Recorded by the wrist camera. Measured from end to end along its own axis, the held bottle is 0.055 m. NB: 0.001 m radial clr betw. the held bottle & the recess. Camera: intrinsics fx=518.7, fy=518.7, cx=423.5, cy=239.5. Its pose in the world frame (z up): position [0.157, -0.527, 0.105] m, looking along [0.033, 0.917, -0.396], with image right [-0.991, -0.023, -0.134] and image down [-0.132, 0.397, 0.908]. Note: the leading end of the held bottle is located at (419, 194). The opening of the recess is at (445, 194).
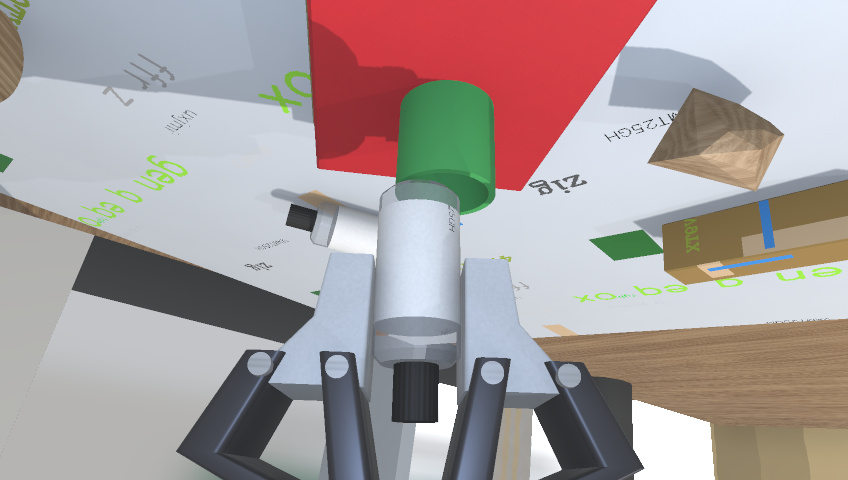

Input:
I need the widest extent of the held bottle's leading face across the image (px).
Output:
63 px

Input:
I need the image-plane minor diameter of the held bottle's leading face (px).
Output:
29 px

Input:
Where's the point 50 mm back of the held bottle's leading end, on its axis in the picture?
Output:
(415, 398)

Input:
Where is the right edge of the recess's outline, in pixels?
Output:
(488, 196)

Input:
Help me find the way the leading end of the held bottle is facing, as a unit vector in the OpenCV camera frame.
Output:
[0.01, -0.92, 0.38]

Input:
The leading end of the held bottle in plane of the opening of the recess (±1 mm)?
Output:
yes

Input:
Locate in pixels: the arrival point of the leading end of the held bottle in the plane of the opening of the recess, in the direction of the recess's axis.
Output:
(419, 193)

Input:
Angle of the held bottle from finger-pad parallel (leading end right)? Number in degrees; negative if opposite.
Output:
-1

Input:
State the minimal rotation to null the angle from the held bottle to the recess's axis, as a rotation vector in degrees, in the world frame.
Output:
[0, 1, 0]

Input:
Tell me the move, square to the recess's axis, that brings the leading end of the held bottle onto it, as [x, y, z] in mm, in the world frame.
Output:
[-6.5, -0.1, -0.6]

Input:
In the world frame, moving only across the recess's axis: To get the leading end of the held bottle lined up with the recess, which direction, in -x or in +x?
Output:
-x

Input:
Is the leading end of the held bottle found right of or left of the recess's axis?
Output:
left

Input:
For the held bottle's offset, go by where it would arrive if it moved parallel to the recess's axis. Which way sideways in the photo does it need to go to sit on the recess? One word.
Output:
right

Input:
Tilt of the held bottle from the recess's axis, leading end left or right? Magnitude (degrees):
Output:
left, 1 degree

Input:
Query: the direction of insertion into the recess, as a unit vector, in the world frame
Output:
[0.10, -0.01, -1.00]

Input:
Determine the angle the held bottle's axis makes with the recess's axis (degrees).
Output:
1 degree
